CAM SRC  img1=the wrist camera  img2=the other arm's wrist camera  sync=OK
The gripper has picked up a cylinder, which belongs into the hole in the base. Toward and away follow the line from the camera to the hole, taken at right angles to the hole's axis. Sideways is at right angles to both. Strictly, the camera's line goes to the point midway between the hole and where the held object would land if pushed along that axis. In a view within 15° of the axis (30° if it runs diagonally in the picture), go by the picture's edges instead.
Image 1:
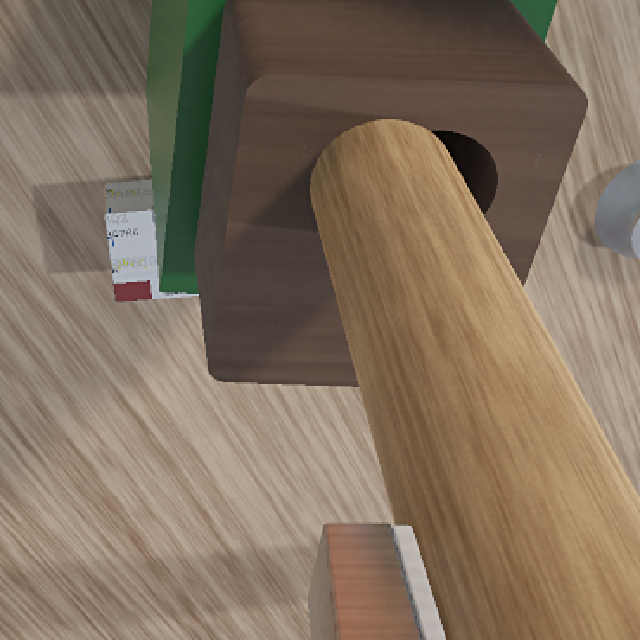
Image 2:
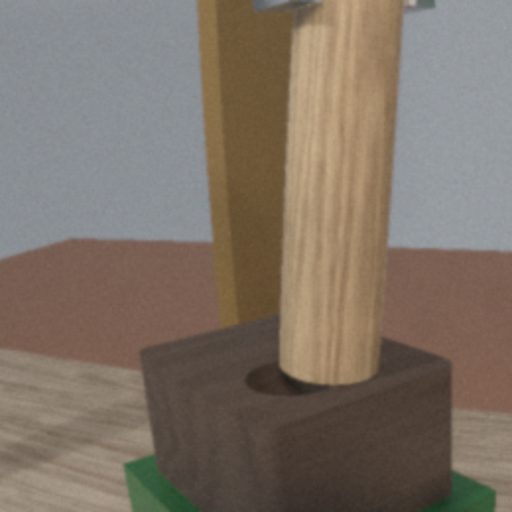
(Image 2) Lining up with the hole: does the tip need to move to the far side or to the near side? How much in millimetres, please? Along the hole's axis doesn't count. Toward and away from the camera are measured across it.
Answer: 3.7 mm to the near side
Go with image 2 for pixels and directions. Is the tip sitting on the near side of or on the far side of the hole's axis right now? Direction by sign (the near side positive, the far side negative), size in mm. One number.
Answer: -3.7
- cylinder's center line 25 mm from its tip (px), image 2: (333, 285)
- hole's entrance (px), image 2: (295, 376)
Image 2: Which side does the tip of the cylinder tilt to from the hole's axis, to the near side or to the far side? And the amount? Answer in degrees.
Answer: 3 deg to the far side
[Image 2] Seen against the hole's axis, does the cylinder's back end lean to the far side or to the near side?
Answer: near side
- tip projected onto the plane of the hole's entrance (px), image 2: (329, 369)
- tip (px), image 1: (381, 184)
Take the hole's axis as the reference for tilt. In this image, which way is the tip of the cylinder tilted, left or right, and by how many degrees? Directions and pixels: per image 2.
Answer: Left, 6 degrees
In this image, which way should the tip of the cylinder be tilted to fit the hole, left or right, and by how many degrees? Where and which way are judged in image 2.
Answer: Right, 6 degrees
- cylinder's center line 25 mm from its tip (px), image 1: (404, 242)
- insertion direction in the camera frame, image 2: [0.05, 0.97, 0.22]
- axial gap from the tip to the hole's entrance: 1.9 mm
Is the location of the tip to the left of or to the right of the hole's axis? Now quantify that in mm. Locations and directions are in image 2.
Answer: 10.4 mm right
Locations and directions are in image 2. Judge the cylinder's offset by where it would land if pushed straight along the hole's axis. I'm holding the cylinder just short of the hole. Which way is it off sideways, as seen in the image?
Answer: Right.
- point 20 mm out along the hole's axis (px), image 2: (290, 312)
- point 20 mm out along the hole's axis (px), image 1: (450, 245)
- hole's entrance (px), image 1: (425, 191)
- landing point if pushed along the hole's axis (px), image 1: (379, 179)
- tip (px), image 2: (329, 363)
